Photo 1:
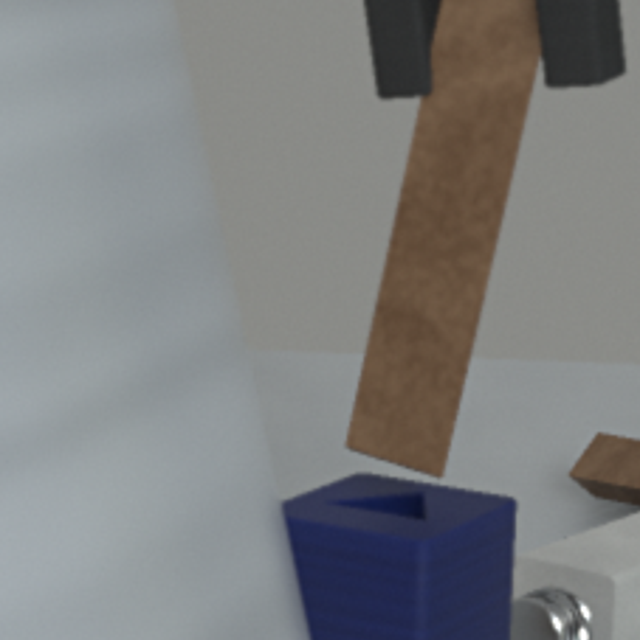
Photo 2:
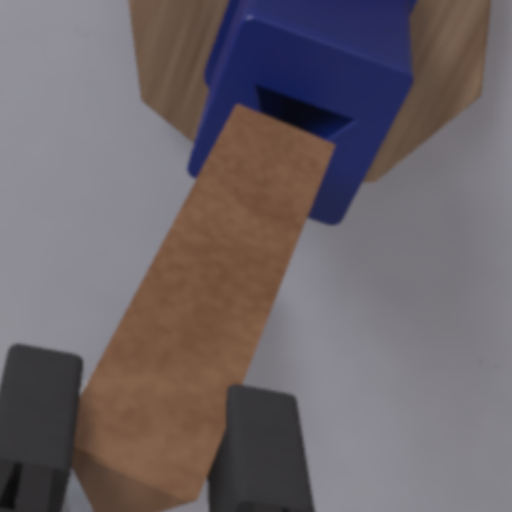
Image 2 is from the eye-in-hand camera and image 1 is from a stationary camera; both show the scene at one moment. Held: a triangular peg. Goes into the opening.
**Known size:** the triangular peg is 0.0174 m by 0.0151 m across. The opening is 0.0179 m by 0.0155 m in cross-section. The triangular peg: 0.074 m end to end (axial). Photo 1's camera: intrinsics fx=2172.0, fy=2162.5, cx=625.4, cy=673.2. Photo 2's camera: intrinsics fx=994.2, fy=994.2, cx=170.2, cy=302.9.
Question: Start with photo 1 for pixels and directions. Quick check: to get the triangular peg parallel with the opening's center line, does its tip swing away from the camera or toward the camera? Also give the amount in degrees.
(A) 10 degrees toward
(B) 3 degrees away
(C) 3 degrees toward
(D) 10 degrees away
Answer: B
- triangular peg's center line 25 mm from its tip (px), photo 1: (442, 307)
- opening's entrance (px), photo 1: (391, 504)
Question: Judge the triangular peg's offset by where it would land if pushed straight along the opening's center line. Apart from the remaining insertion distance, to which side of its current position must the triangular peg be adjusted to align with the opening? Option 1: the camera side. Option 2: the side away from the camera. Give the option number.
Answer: 2
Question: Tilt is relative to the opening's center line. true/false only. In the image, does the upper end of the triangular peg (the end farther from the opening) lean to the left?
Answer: false
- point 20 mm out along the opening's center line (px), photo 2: (285, 191)
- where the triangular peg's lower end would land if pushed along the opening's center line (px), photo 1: (405, 506)
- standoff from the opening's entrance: 7 mm
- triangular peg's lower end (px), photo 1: (407, 462)
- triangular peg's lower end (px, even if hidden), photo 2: (277, 145)
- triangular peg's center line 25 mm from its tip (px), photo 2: (234, 238)
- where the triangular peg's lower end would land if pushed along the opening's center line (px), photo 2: (280, 124)
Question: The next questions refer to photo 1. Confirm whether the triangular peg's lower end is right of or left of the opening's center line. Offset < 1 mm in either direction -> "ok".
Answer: right
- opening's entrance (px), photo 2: (294, 128)
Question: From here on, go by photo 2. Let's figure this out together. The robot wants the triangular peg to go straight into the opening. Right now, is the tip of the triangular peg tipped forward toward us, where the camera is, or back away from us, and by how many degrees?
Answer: Forward toward us, 6 degrees.
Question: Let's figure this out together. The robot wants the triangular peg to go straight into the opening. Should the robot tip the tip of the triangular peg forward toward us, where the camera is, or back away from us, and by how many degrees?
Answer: Back away from us, 6 degrees.
